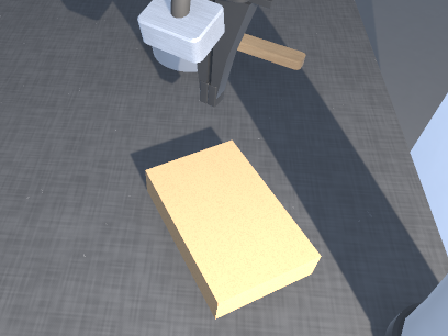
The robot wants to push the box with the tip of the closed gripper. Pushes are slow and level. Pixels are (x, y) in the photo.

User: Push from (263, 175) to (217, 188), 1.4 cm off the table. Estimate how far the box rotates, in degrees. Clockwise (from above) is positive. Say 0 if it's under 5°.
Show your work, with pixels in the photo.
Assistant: In the photo, it goes mostly left.
The center of mass is at (224, 219).
The push's line passes above the center of mass.
Pushing left, above the center of mass, turns it counterclockwise.
Answer: -24
